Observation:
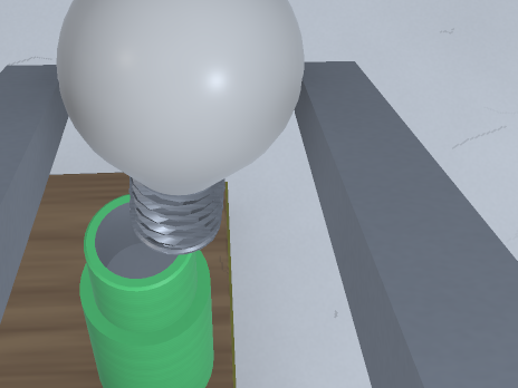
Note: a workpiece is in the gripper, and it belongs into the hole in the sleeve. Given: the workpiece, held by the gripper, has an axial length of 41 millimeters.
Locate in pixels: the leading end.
(176, 219)

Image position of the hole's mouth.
(138, 238)

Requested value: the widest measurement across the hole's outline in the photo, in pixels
89 px

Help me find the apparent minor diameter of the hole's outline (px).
77 px

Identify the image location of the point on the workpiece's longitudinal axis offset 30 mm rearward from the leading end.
(181, 45)

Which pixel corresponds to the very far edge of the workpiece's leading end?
(171, 184)

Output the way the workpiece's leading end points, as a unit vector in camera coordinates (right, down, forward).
[-0.04, 0.78, 0.62]

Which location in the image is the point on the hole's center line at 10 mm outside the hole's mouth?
(133, 200)

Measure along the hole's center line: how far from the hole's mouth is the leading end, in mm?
15.1 mm

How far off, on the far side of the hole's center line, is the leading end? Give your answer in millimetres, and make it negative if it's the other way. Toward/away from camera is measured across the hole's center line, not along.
-7.0

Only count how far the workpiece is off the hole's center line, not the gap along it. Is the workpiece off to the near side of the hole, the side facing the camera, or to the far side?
near

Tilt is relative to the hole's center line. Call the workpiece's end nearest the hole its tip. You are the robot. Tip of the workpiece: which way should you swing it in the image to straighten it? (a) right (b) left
a

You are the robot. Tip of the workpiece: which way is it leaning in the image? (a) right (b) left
b

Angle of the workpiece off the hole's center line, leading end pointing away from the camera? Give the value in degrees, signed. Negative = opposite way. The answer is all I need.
-6.0

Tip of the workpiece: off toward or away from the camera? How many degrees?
Toward, 6.0°
